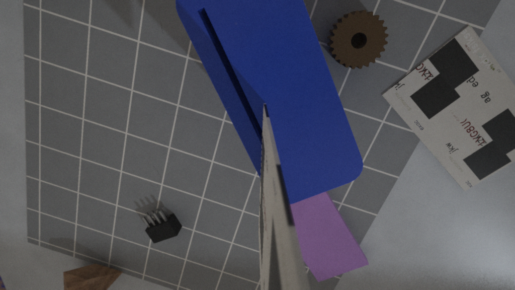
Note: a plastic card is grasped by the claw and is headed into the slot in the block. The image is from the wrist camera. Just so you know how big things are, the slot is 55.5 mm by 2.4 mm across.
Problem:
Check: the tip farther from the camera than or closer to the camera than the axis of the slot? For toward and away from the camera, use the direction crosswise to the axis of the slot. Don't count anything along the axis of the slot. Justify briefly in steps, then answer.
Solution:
Tip at [261, 171], slot at [237, 85]
Gap along the axis ≈ 0.4 mm
Pushed straight in, it lands at [261, 170]
Its miss has a component of 78.7 px farther from the camera
Scale that way ≈ 2.54 px/mm
Offset = 78.7 / 2.54 = 31.0 mm
=> Farther
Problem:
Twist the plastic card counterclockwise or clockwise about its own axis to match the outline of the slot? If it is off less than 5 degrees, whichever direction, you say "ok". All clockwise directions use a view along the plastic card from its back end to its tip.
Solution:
Counterclockwise
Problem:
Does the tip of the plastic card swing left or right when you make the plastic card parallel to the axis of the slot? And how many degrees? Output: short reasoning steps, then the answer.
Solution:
Tip at [261, 171]
50 mm back along its center line: [269, 261]
If it were straight, that would be at [258, 262]
The difference has a component of 10.6 px right
At about 4.27 px/mm, that's 10.6 / 4.27 = 2.5 mm
Its back end leans asin(2.5 / 50) = 3° that way, so its tip points left
=> Right, 3 degrees
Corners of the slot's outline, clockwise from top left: [197, 10], [203, 7], [271, 150], [265, 153]
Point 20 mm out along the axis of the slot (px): [230, 96]
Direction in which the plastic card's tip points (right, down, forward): [-0.01, -0.33, 0.94]
